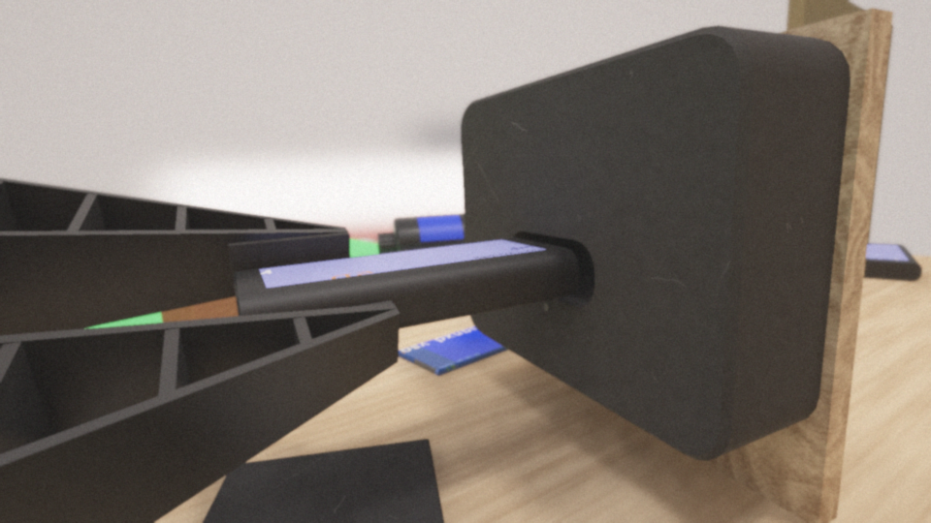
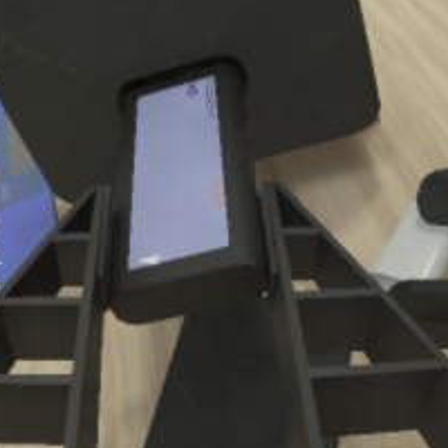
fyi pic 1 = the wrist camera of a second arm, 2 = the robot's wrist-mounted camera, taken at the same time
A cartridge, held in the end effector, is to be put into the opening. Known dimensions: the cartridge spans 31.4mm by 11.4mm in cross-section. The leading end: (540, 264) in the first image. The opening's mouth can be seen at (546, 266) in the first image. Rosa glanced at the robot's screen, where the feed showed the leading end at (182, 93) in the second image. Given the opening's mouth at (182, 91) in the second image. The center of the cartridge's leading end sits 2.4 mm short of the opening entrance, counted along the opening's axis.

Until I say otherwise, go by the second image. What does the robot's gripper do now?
It's lined up and straight, so push it straight in.

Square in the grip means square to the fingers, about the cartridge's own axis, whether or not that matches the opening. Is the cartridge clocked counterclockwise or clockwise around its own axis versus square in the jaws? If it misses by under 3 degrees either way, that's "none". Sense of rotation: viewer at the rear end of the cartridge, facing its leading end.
counterclockwise
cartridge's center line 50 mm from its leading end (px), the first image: (339, 295)
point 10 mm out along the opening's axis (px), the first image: (513, 271)
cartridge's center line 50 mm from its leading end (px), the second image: (186, 226)
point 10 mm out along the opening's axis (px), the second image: (182, 113)
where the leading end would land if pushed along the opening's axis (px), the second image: (182, 88)
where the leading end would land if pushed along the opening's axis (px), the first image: (547, 263)
